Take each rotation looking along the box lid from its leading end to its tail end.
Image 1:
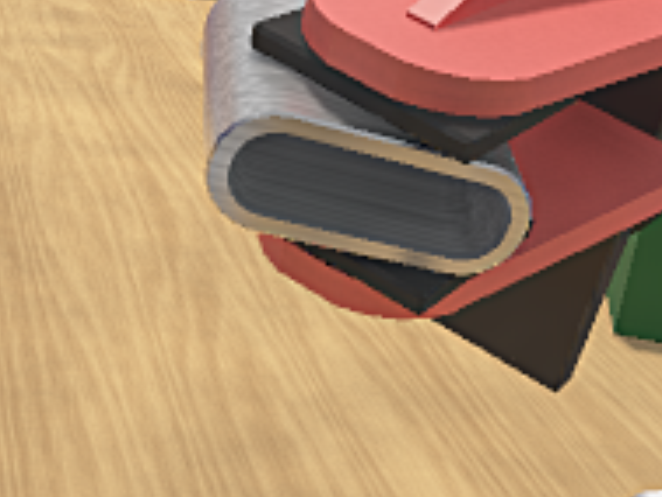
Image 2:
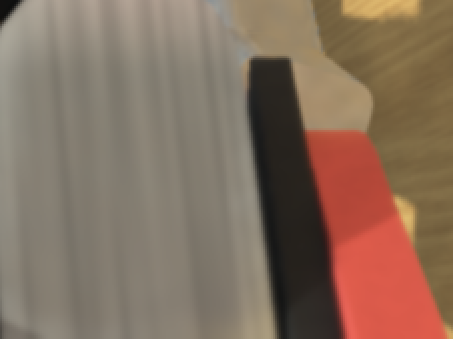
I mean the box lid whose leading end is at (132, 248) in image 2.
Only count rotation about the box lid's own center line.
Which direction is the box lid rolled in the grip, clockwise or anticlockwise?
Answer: clockwise
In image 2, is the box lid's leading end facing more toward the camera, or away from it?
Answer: away
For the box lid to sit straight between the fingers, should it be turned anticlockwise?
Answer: yes
